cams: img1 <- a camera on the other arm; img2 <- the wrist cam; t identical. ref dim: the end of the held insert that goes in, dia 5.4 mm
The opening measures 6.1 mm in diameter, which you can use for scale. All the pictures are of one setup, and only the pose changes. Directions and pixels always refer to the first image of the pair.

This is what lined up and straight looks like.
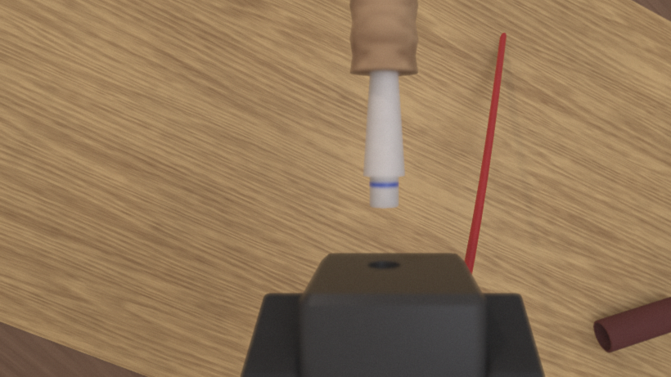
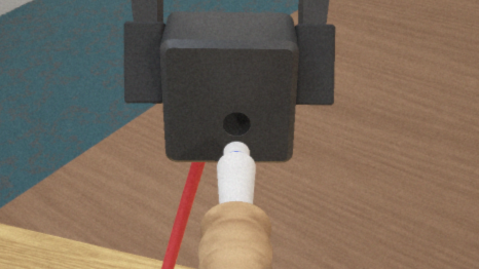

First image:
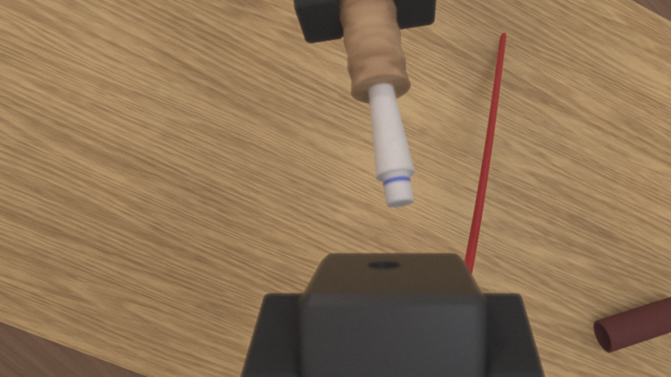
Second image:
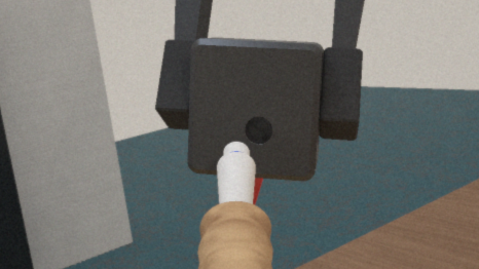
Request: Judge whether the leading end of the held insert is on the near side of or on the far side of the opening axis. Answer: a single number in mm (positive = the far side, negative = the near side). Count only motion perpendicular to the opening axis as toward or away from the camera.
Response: 3
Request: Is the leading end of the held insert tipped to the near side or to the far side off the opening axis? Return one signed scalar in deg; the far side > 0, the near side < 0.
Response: -22.6
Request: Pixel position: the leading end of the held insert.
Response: (400, 203)
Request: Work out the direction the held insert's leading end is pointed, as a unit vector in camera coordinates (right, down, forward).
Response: [0.16, 0.93, -0.34]

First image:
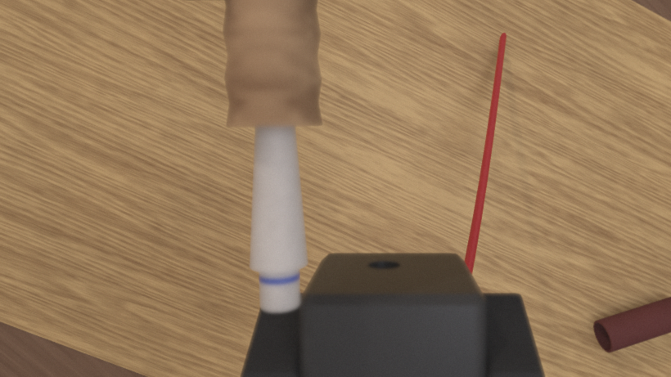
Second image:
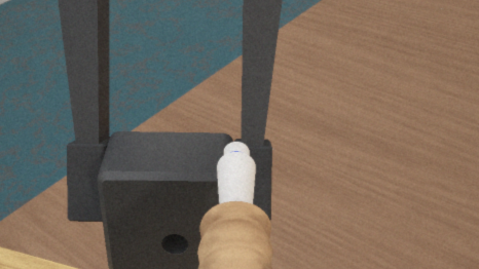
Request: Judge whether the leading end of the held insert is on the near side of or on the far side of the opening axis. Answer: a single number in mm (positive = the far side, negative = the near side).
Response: -25
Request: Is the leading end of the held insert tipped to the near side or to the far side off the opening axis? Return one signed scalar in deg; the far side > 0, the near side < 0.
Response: 1.6
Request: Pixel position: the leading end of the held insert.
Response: (280, 305)
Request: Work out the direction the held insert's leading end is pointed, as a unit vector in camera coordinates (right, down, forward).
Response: [0.01, 1.00, 0.07]

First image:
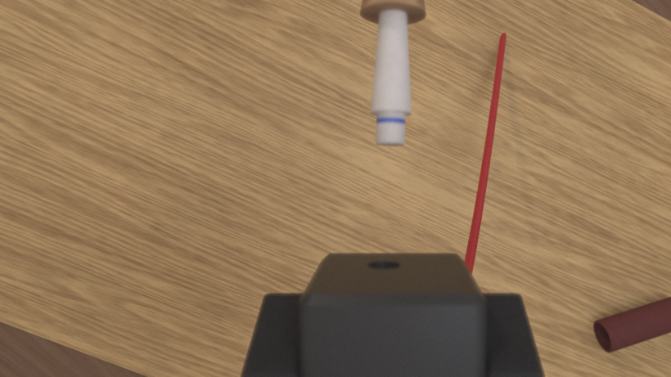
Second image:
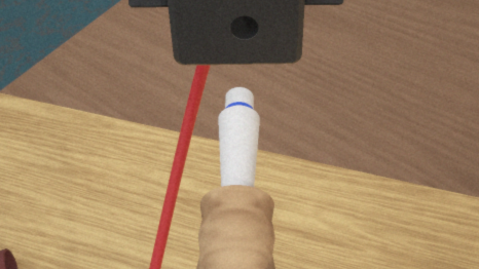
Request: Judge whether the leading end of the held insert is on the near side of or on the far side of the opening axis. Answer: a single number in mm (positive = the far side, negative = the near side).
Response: 0
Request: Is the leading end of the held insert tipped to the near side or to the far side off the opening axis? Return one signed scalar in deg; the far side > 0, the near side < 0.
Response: -7.3
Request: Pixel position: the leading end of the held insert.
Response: (390, 144)
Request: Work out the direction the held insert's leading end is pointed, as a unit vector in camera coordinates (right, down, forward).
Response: [-0.02, 1.00, -0.09]
